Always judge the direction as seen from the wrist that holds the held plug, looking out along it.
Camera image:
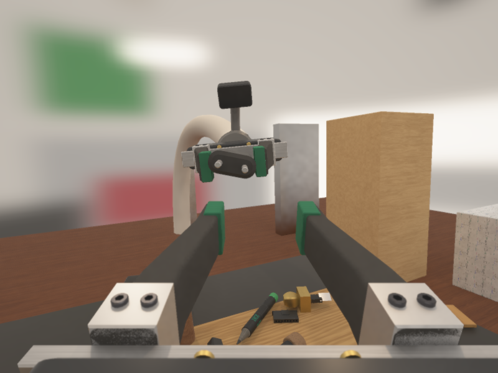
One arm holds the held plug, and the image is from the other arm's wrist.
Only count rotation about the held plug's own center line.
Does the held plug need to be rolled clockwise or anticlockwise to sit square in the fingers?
Clockwise
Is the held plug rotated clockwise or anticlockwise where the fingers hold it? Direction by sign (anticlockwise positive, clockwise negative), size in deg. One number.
+17
